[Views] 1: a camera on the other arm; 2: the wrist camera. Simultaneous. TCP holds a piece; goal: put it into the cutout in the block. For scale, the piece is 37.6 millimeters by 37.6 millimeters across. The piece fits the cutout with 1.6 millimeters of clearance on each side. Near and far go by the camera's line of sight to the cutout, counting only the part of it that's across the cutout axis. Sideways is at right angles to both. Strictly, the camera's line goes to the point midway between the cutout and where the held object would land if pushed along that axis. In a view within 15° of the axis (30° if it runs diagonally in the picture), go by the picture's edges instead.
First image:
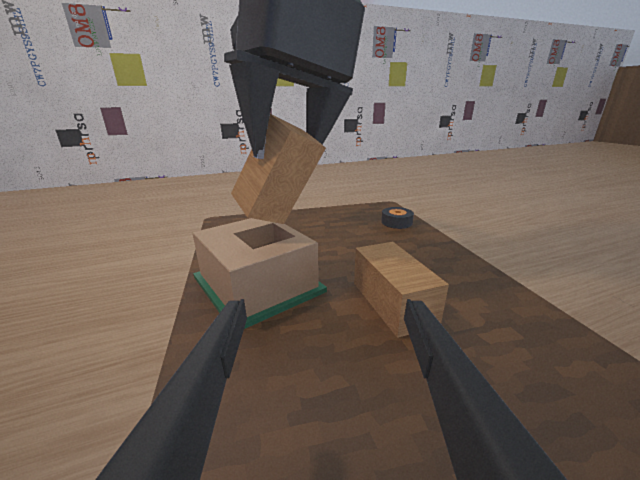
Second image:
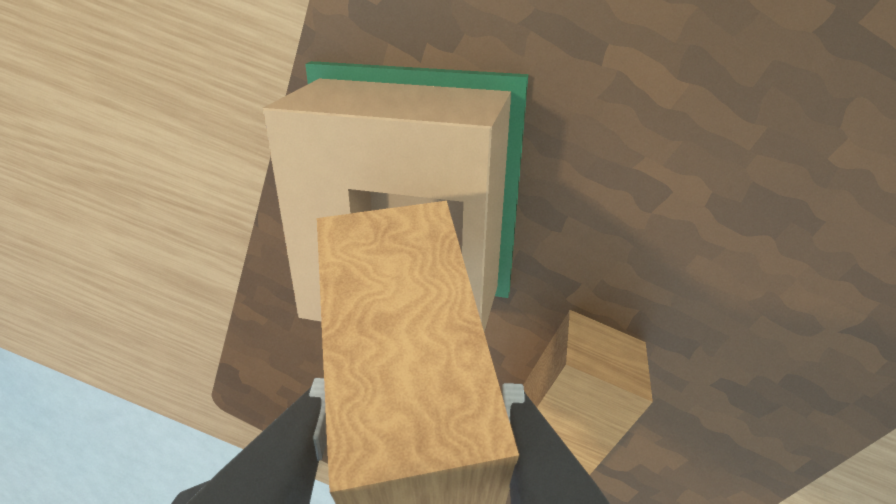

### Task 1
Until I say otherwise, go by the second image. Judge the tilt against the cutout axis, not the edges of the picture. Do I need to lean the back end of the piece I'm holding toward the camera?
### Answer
Yes.
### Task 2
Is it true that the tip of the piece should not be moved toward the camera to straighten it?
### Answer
Yes
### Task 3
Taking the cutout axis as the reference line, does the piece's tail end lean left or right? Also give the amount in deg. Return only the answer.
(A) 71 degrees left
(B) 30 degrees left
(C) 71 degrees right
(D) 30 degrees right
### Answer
D
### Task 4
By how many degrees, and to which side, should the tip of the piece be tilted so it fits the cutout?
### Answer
30° to the right
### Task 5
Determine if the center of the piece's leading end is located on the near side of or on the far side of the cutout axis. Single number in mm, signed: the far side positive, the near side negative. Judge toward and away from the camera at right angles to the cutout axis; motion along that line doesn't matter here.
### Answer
-9
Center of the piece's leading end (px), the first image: (257, 209)
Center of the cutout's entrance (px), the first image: (264, 234)
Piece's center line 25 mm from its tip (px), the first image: (269, 184)
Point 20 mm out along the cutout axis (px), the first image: (262, 213)
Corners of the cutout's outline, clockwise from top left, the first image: (232, 233), (273, 222), (296, 236), (253, 249)
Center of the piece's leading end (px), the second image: (388, 252)
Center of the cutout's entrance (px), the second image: (406, 247)
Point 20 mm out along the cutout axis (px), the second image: (387, 277)
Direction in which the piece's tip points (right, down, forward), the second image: [-0.19, -0.74, 0.65]
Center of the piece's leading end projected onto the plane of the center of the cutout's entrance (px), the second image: (407, 222)
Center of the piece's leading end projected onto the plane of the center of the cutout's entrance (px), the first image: (259, 231)
